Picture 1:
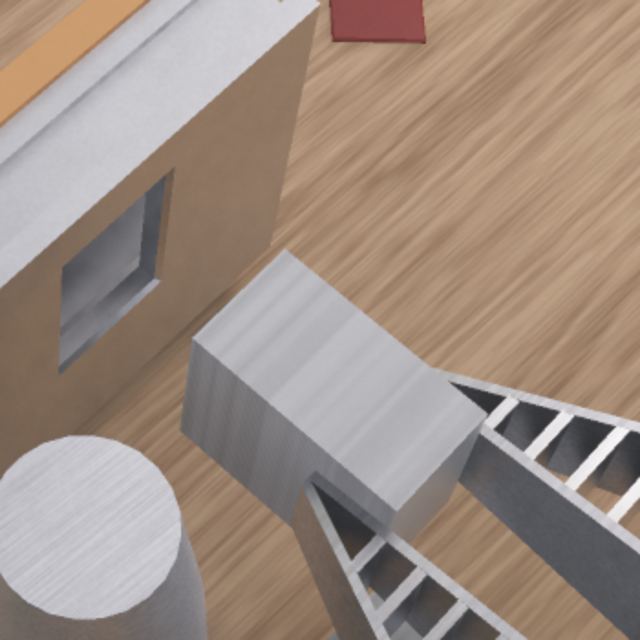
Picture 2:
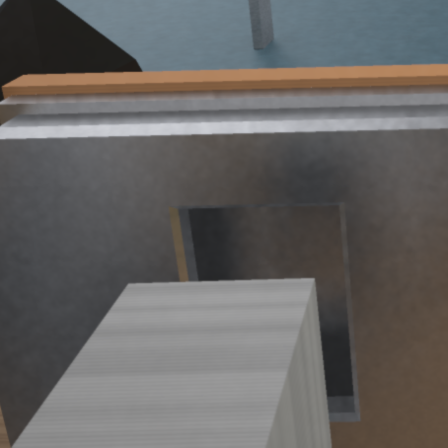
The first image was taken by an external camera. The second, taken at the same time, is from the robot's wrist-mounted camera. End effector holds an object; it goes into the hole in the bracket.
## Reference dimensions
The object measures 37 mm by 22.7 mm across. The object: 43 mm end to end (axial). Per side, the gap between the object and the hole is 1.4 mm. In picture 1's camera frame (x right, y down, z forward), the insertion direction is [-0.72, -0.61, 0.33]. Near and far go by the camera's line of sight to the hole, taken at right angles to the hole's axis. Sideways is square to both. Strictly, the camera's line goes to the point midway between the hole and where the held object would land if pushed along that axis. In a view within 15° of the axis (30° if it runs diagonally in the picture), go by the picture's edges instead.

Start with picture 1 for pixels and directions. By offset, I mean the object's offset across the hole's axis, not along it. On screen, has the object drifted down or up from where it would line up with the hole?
Up
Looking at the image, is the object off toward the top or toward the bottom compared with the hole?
It's off toward the top of the image.
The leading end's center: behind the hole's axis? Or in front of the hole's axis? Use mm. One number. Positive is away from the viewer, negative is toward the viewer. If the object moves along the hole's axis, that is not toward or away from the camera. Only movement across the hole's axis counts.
-3.7
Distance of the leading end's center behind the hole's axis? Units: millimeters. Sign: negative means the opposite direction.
-3.7
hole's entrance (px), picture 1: [114, 274]
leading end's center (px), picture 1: [230, 342]
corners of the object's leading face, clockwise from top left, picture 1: [192, 337], [284, 248], [264, 346], [179, 430]
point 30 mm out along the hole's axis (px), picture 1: [241, 383]
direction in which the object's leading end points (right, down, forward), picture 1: [-0.73, -0.60, 0.33]
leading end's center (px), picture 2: [239, 405]
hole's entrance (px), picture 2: [269, 319]
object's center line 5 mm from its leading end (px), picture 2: [228, 436]
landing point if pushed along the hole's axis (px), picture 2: [280, 292]
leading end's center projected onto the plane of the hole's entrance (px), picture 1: [125, 252]
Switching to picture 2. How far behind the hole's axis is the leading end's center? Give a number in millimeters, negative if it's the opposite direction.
-5.5
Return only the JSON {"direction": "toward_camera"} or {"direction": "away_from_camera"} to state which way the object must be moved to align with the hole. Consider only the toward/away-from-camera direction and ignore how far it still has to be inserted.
{"direction": "away_from_camera"}
